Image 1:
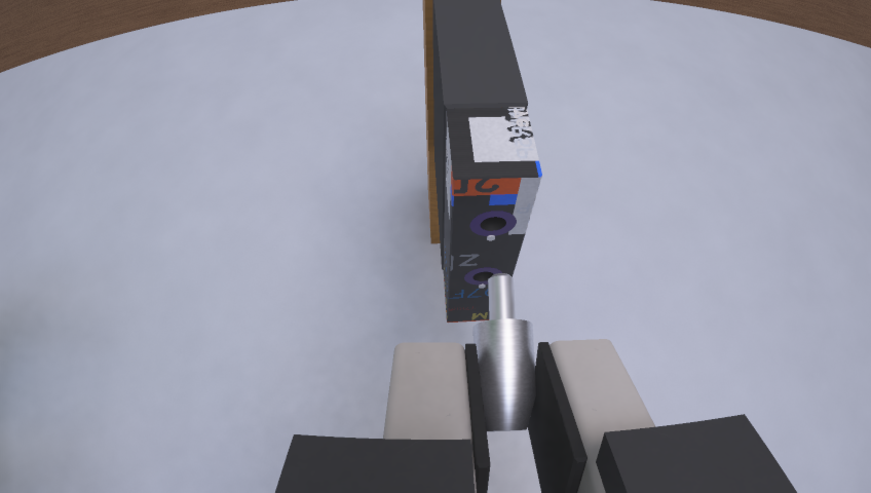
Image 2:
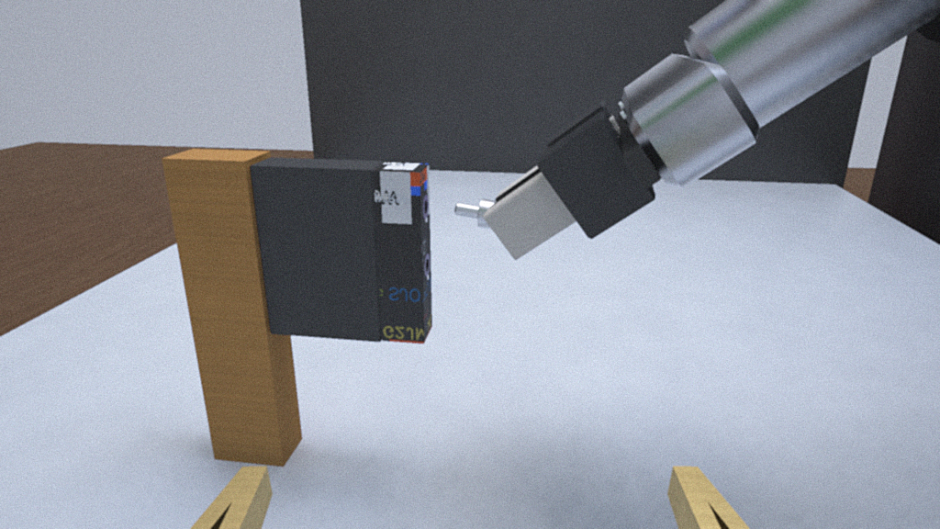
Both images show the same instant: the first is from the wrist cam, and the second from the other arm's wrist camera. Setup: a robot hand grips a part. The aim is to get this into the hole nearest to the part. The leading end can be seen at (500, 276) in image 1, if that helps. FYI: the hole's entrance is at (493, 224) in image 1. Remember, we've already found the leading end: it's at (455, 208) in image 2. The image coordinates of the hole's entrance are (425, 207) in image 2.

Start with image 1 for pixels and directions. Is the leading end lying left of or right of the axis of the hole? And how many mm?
0.1 mm right
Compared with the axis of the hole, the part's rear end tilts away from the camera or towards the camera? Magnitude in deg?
6° away
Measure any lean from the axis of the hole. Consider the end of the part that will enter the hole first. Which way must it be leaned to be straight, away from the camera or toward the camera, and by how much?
Away from the camera, 6°
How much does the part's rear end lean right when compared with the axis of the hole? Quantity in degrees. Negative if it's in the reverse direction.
-4
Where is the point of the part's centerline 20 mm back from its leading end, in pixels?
(504, 369)
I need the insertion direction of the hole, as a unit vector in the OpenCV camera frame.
[-0.05, -0.87, 0.49]
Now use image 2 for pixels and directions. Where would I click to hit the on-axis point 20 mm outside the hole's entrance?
(471, 209)
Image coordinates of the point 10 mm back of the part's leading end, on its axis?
(478, 212)
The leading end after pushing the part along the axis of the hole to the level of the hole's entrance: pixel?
(425, 207)
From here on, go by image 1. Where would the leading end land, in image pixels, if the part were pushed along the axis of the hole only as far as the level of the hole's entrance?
(493, 224)
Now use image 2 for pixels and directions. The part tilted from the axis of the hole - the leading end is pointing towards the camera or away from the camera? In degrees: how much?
1° away
